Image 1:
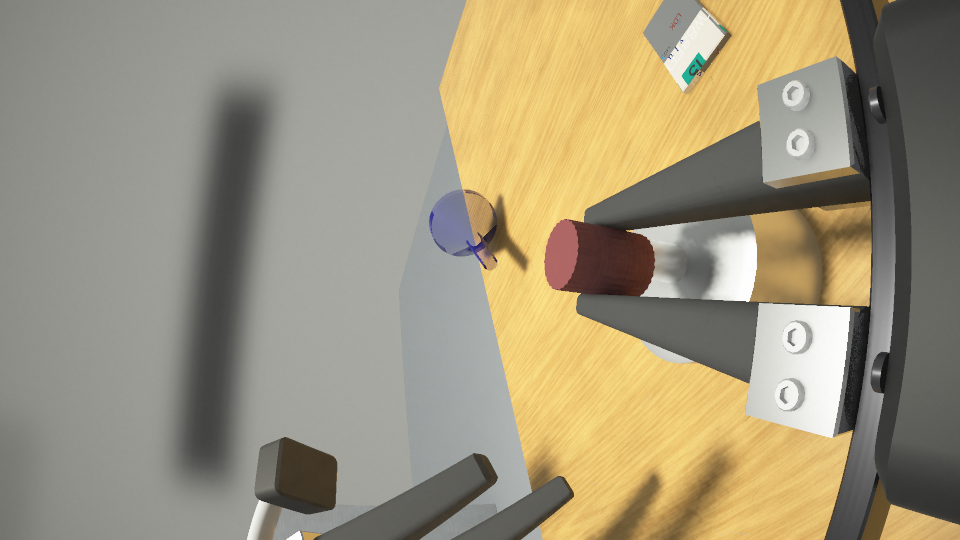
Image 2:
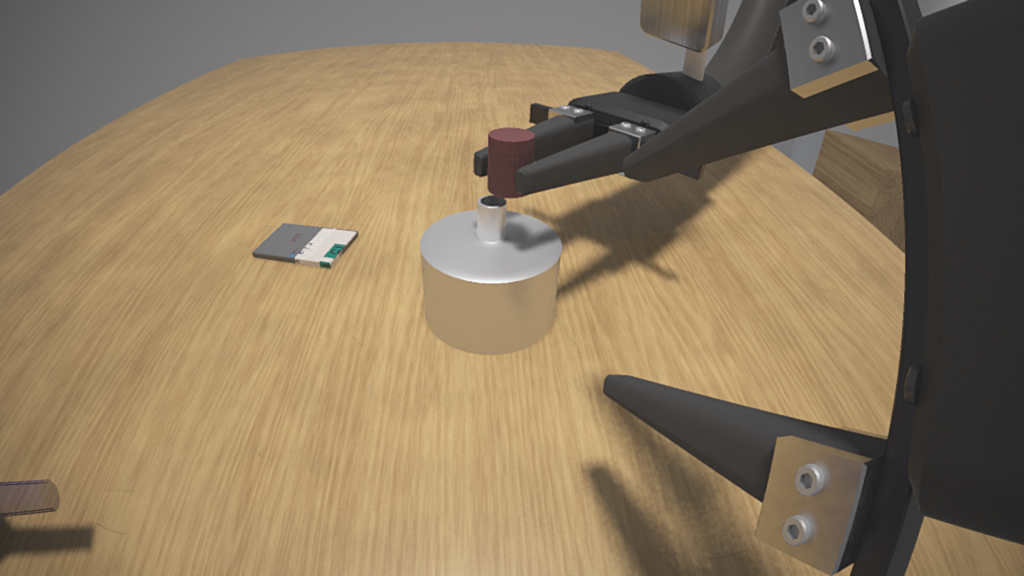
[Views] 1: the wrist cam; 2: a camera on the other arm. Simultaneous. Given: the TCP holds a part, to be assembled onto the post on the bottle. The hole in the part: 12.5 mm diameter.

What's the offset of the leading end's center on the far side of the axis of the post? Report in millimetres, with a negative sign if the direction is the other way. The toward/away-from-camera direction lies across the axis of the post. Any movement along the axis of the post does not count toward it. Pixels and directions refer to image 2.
2.3

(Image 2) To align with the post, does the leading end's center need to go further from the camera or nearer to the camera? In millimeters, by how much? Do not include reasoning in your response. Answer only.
nearer, 2.3 mm
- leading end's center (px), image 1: (634, 266)
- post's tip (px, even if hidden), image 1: (634, 256)
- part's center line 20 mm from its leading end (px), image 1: (571, 256)
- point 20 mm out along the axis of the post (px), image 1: (576, 246)
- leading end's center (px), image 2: (509, 188)
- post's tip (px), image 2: (492, 201)
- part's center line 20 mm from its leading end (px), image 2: (511, 142)
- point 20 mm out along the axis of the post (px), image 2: (493, 154)
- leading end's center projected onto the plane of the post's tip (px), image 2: (509, 199)
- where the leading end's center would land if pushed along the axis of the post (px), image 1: (647, 268)

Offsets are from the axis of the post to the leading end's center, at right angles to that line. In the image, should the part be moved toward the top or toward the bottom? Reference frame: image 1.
Top
